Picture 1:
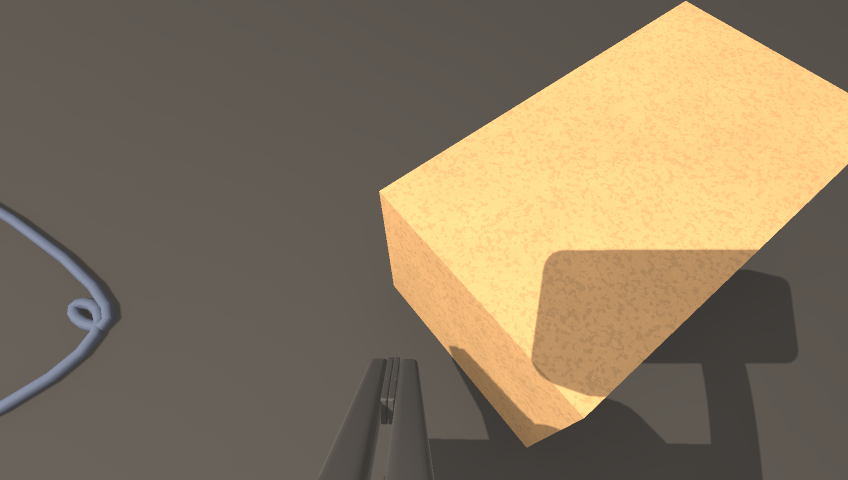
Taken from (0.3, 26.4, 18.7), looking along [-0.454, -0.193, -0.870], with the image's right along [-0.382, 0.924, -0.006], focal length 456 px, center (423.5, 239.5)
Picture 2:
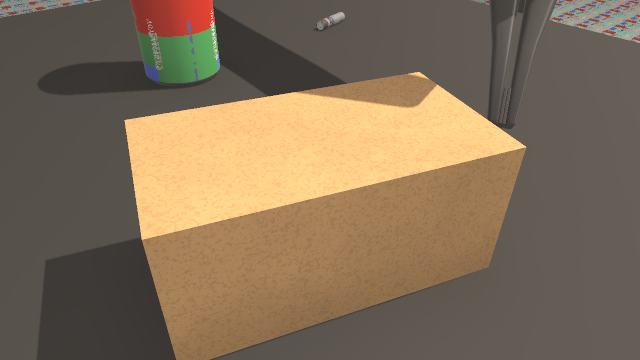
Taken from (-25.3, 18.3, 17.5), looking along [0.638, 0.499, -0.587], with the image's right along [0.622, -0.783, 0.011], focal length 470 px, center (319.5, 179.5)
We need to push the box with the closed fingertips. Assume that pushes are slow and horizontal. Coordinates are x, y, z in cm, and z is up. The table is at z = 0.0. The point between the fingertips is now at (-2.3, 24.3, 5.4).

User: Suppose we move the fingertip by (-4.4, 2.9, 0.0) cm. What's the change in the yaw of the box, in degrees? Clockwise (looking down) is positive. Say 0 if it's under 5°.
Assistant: 0

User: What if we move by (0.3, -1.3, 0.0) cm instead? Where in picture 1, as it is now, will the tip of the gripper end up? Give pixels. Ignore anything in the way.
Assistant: (350, 361)

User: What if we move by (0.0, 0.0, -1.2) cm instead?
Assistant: (396, 378)

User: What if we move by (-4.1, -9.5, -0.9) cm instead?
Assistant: (214, 180)

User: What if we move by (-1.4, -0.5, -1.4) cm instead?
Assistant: (401, 335)

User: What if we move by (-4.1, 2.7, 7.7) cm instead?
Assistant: (610, 95)

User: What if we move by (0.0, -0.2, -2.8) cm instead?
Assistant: (394, 386)

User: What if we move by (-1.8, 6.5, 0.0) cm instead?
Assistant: (633, 397)

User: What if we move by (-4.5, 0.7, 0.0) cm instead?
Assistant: (470, 249)
